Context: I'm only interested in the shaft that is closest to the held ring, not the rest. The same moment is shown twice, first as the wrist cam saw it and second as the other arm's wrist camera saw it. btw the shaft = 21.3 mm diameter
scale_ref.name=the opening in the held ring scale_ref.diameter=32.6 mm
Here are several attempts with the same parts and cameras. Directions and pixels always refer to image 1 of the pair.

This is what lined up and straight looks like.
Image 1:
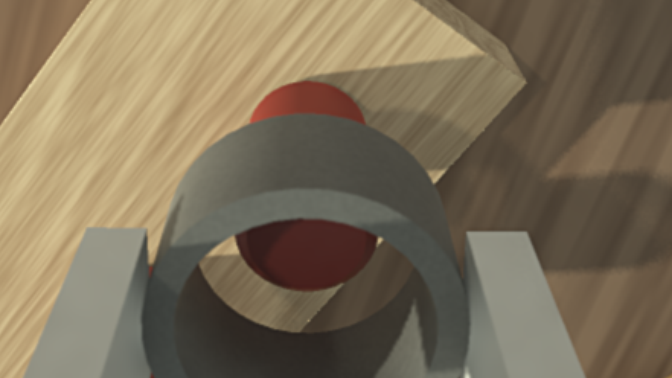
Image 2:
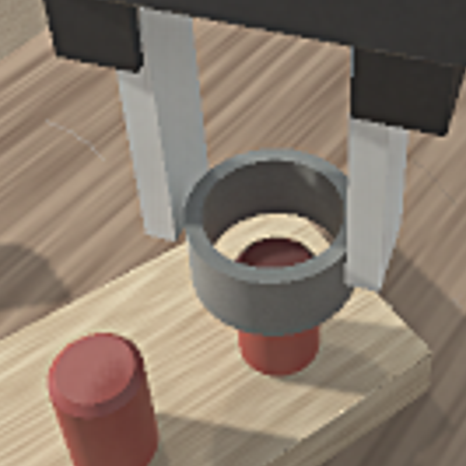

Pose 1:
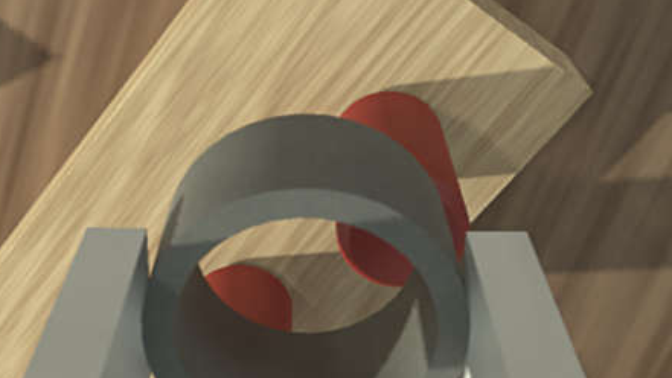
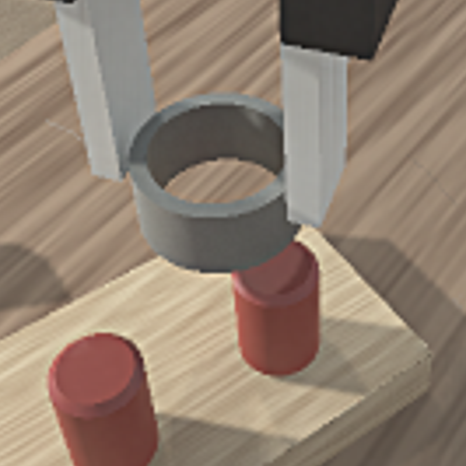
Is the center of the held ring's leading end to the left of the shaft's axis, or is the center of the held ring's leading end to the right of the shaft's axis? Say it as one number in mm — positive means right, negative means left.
-14.6
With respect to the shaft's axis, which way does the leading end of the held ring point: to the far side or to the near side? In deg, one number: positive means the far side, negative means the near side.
0
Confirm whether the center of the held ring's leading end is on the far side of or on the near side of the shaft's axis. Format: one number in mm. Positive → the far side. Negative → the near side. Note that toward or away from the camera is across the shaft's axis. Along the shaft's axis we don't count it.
-7.5
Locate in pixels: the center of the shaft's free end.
x=404, y=238
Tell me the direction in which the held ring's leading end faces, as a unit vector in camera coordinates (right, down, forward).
[0.01, -0.30, 0.95]
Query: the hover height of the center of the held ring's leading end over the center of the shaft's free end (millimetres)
9.2 mm

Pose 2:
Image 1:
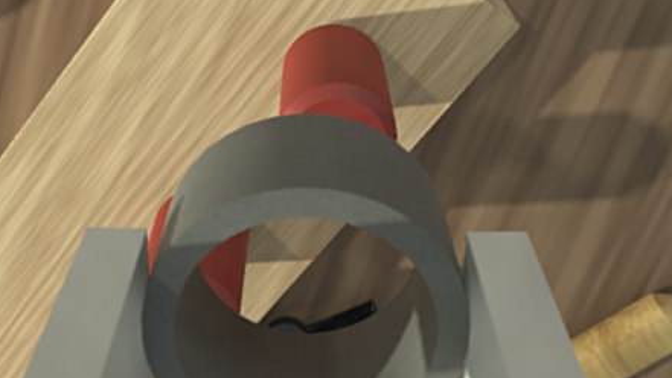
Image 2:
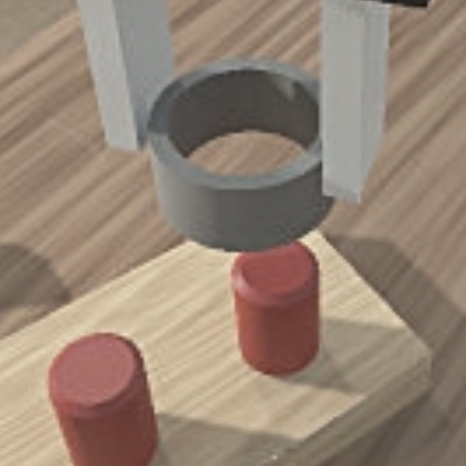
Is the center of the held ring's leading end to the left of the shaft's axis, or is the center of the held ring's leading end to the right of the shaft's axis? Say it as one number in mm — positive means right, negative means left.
-5.3
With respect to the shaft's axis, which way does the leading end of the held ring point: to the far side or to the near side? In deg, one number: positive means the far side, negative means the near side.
0
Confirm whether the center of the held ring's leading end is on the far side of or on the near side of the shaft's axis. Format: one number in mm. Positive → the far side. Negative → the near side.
0.2
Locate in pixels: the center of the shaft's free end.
x=337, y=143
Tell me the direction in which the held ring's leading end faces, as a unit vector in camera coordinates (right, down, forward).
[0.01, -0.29, 0.96]
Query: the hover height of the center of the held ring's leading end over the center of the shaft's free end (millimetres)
27.8 mm

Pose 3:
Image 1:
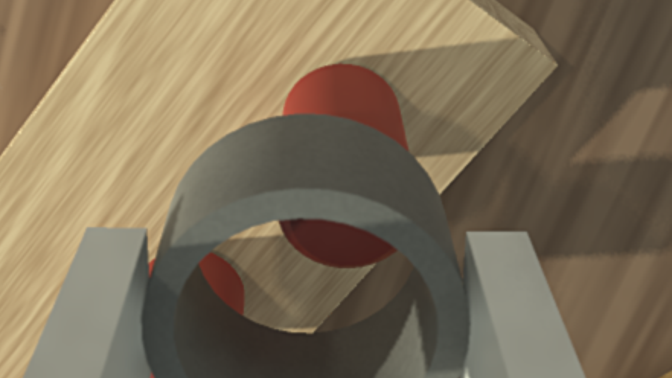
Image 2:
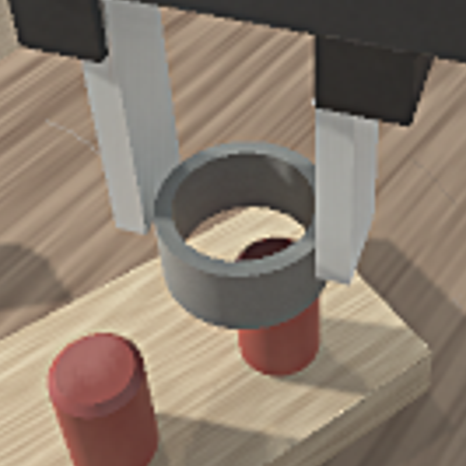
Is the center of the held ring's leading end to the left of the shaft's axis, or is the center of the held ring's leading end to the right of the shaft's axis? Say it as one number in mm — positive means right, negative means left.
-6.2
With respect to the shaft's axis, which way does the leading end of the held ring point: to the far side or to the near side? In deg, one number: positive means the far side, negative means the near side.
0
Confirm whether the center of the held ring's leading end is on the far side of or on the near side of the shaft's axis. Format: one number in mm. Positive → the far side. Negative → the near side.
1.9
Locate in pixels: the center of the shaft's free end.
x=348, y=215
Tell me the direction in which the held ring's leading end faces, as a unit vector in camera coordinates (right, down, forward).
[0.01, -0.30, 0.95]
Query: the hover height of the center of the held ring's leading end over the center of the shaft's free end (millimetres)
2.9 mm

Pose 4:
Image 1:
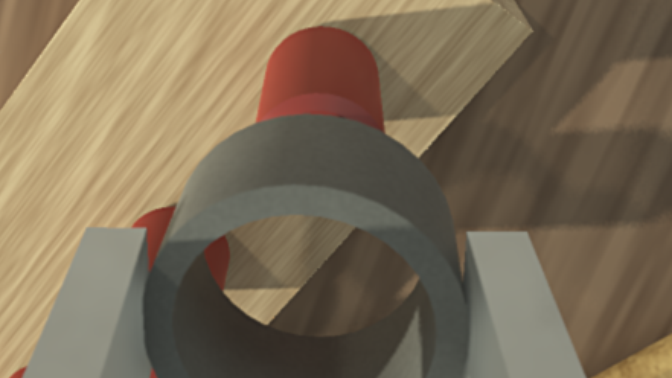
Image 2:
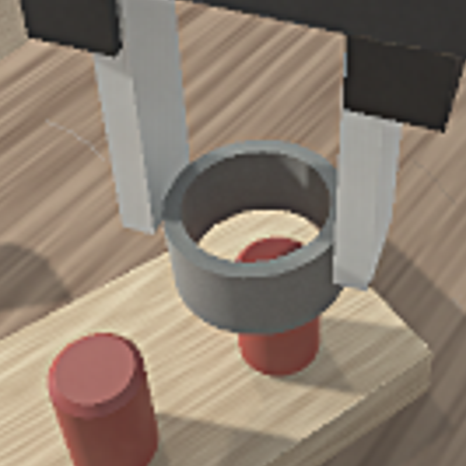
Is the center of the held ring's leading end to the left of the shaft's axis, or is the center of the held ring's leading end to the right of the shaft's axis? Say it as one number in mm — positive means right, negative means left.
-0.2
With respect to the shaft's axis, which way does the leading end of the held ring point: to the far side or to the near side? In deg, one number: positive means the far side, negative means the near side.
1
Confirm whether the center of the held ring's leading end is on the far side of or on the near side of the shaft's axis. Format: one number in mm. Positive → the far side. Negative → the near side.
7.2
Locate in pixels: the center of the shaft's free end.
x=318, y=162
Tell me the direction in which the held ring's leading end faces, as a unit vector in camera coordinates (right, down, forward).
[0.07, -0.27, 0.96]
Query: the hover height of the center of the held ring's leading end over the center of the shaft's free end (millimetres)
9.7 mm
